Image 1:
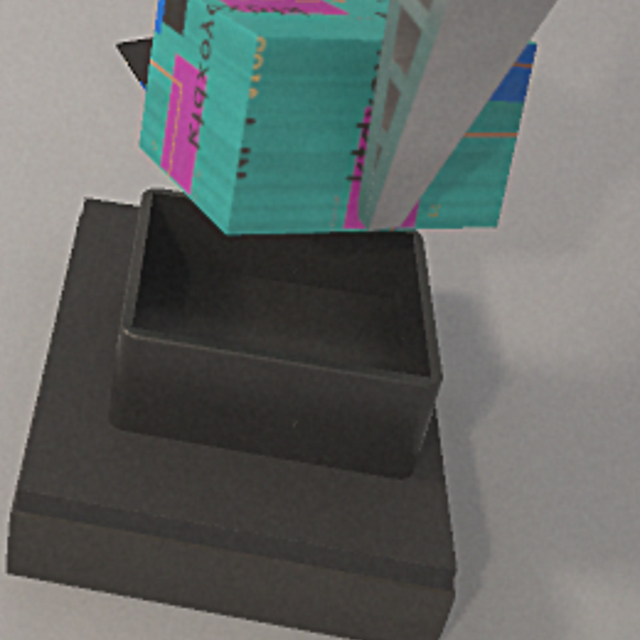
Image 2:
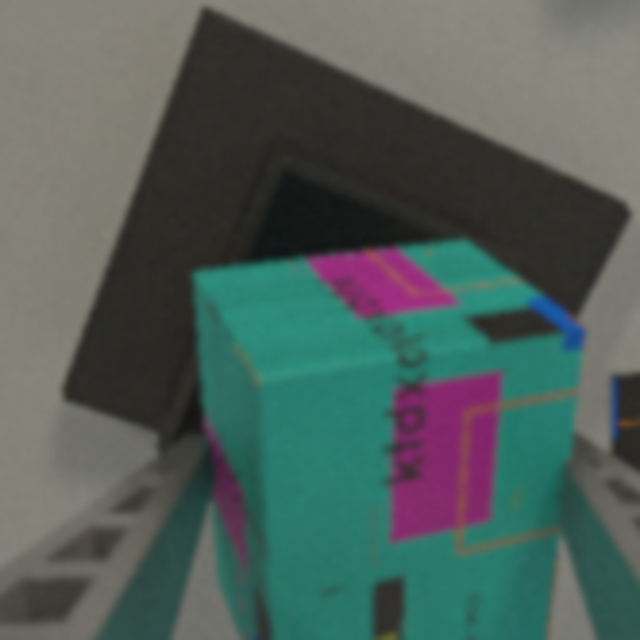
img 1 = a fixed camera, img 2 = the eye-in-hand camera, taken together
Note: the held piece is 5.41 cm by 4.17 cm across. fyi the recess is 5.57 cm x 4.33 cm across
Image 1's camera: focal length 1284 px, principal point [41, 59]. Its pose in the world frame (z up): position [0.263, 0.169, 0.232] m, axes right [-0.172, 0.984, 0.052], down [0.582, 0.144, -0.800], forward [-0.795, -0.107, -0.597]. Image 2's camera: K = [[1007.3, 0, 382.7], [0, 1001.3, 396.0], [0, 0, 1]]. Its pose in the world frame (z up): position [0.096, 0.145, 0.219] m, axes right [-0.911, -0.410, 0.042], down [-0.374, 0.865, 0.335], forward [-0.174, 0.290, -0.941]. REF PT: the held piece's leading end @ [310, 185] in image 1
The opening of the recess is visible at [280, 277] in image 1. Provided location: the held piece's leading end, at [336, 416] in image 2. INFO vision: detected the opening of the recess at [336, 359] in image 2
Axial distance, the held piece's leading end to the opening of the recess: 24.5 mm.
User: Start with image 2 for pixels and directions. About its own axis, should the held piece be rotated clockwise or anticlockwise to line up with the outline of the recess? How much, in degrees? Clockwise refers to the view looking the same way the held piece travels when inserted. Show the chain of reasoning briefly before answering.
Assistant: Across its leading end, its midline runs from [205, 439] to [456, 395]
Matched to the recess, that would run from [215, 385] to [442, 443]
So it's rolled about 25° anticlockwise
Answer: 25 degrees clockwise
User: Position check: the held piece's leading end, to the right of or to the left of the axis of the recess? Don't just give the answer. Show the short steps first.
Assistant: Leading end at [336, 416], recess at [336, 359]
Gap along the axis ≈ 24.5 mm
Pushed straight in, it lands at [324, 364]
Its miss has a component of 12.5 px to the left
Scale that way ≈ 5.55 px/mm
Offset = 12.5 / 5.55 = 2.3 mm
Answer: left
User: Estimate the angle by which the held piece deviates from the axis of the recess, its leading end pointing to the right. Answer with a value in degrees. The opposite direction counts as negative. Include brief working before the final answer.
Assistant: Leading end at [336, 416]
30 mm back along its center line: [410, 518]
If it were straight, that would be at [356, 505]
The difference has a component of 49.3 px to the right
At about 7.57 px/mm, that's 49.3 / 7.57 = 6.5 mm
Its tail end leans asin(6.5 / 30) = 13° that way, so its leading end points to the left
Answer: -13
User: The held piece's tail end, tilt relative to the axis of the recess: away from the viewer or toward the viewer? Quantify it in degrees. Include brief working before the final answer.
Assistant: Leading end at [336, 416]
30 mm back along its center line: [410, 518]
If it were straight, that would be at [356, 505]
The difference has a component of 30.0 px away from the viewer
At about 6.6 px/mm, that's 30.0 / 6.6 = 4.5 mm
Its tail end leans asin(4.5 / 30) = 9° that way, so its leading end points toward the viewer
Answer: 9 degrees away
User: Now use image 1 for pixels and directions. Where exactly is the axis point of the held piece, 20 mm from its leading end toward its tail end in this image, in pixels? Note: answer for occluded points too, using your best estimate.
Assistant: [327, 85]
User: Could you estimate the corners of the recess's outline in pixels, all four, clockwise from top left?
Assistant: [153, 192], [412, 233], [431, 377], [131, 327]
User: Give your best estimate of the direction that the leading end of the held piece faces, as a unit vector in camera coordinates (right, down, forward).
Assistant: [-0.10, 0.96, 0.27]
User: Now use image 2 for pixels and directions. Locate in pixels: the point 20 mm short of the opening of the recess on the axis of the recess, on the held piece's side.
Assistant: [347, 401]
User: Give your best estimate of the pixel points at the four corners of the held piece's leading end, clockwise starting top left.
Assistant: [192, 271], [464, 239], [448, 529], [216, 580]
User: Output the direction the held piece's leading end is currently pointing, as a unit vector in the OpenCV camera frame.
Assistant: [-0.37, -0.44, 0.82]
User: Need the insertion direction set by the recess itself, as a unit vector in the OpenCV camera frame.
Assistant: [-0.13, -0.37, 0.92]
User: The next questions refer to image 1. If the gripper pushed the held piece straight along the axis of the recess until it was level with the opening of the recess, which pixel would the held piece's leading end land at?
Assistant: [288, 284]
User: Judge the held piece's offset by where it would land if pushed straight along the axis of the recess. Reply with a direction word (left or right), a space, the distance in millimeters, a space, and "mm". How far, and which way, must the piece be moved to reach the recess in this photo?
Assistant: left 1.7 mm
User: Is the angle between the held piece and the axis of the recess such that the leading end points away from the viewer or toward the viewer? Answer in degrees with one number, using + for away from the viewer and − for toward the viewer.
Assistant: -15
